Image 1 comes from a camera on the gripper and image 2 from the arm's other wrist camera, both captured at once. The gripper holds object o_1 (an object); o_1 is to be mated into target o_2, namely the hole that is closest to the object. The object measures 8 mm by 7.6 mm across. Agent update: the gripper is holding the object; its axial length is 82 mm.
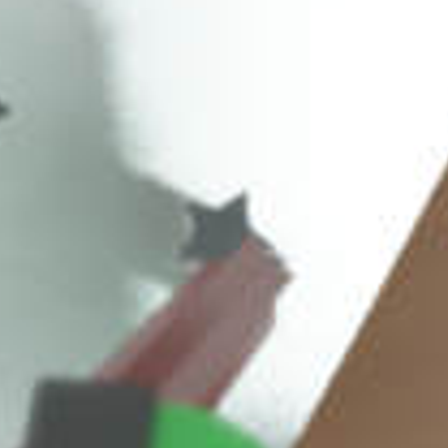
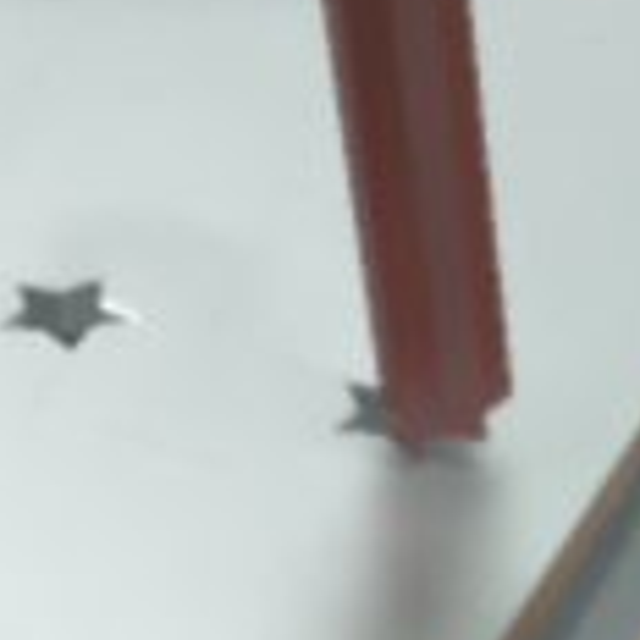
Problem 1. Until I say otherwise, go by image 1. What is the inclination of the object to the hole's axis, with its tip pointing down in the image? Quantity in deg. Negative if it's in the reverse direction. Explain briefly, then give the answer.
Tip at (252, 281)
30 mm back along its center line: (165, 383)
If it were straight, that would be at (240, 391)
The difference has a component of 6.3 px up in the image
At about 14.11 px/mm, that's 6.3 / 14.11 = 0.4 mm
Its rear end leans asin(0.4 / 30) = 1° that way, so its tip points down in the image
Answer: 1
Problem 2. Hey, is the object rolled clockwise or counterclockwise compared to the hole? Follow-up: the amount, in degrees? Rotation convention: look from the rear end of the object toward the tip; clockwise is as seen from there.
counterclockwise, 23°
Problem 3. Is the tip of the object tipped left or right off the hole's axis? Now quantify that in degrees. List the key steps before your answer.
Tip at (252, 281)
30 mm back along its center line: (165, 383)
If it were straight, that would be at (240, 391)
The difference has a component of 75.1 px left
At about 14.62 px/mm, that's 75.1 / 14.62 = 5.1 mm
Its rear end leans asin(5.1 / 30) = 10° that way, so its tip points right
Answer: right, 10°
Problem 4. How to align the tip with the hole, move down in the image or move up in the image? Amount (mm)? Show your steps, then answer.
Tip at (252, 281), hole at (222, 240)
Gap along the axis ≈ 1.8 mm
Pushed straight in, it lands at (252, 276)
Its miss has a component of 36.3 px down in the image
Scale that way ≈ 11.92 px/mm
Offset = 36.3 / 11.92 = 3.0 mm
Answer: up, 3.0 mm
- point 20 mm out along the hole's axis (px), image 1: (210, 302)
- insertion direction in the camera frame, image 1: [-0.01, -0.43, 0.90]
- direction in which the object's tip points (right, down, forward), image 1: [0.16, -0.42, 0.90]
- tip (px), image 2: (447, 417)
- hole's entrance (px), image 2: (401, 412)
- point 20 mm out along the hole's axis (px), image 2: (421, 119)
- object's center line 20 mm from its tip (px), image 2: (409, 118)
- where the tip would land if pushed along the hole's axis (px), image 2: (445, 441)
